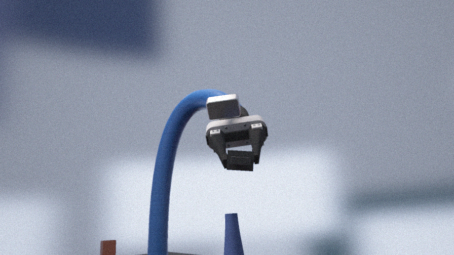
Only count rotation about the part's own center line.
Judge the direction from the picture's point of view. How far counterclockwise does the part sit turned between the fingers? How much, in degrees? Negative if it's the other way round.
-11
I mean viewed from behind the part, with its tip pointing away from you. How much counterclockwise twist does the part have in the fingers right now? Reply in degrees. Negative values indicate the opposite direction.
11
